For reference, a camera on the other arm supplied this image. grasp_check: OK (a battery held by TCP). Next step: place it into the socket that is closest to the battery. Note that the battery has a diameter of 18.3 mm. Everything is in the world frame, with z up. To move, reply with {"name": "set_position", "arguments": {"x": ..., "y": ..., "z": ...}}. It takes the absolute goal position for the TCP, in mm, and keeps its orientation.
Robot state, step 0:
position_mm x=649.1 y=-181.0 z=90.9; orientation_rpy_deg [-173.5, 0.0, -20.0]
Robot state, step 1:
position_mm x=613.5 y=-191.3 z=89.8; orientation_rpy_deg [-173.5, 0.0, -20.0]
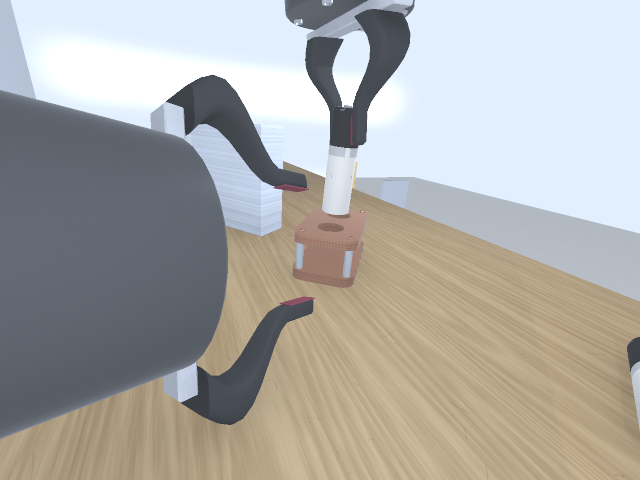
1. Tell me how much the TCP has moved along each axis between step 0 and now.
x=-35.6 y=-10.3 z=-1.1
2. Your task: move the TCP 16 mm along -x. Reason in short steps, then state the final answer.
Now at x=613.5 y=-191.3 z=89.8
Move by x=-16.0 y=0.0 z=0.0
x: 613.5 - 16.0 = 597.5
y: -191.3 + 0.0 = -191.3
z: 89.8 + 0.0 = 89.8
=> {"name": "set_position", "arguments": {"x": 597.5, "y": -191.3, "z": 89.8}}
